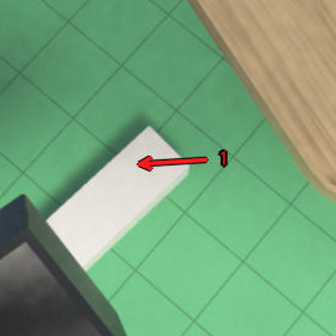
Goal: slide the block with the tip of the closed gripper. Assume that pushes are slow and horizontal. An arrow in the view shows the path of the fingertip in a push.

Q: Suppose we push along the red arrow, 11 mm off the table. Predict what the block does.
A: It slides, and turns counterclockwise by about 15° (seen from above).
